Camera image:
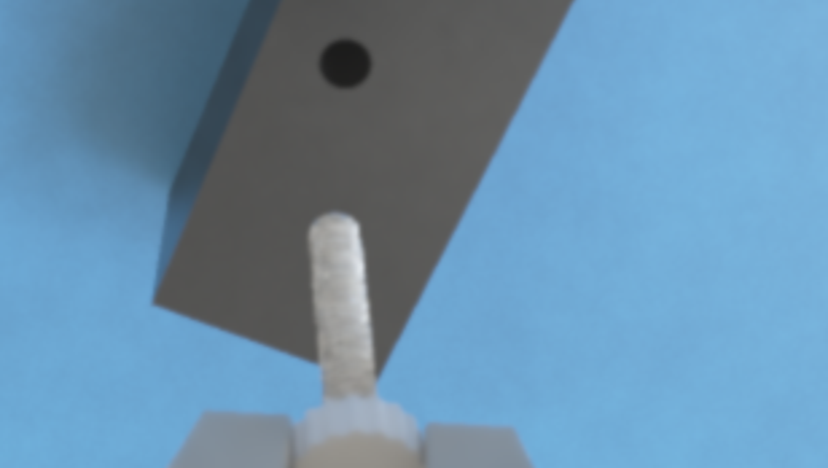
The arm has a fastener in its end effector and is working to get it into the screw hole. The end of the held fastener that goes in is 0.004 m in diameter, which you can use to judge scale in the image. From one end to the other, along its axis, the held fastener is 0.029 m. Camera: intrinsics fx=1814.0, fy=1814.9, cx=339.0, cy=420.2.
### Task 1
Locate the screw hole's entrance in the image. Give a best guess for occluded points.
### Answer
(345, 64)

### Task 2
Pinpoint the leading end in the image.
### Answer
(334, 232)

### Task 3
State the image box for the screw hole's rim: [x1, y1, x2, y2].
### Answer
[318, 38, 371, 89]

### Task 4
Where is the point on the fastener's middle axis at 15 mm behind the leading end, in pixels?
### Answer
(345, 353)

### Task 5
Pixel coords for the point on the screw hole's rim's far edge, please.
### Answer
(345, 89)

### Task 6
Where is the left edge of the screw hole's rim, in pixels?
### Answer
(318, 64)

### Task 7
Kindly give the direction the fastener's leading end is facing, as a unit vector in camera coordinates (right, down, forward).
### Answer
[-0.06, -0.67, 0.74]

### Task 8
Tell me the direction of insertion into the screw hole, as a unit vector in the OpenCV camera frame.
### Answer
[-0.01, -0.54, 0.84]

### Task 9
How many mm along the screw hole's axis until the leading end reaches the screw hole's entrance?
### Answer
29.4 mm

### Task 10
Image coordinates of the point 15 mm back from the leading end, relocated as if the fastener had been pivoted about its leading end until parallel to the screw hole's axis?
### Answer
(335, 325)

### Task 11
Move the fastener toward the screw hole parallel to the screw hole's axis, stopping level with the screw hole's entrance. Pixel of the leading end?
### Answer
(331, 90)

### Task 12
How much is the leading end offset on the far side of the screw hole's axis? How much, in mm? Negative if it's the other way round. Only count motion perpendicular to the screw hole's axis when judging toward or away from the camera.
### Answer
2.6

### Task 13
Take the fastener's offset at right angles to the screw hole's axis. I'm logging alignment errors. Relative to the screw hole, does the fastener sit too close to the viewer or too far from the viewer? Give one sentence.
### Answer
It sits too far from the viewer.

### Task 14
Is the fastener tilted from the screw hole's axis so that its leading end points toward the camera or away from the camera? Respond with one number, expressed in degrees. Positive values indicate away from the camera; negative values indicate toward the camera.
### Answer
-10

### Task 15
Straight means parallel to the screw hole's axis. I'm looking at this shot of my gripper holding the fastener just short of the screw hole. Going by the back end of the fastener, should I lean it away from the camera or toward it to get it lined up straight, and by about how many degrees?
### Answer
Toward the camera, 10°

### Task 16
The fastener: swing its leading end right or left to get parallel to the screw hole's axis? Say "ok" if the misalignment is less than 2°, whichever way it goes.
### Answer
Right

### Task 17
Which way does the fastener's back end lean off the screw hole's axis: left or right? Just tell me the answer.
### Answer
Right
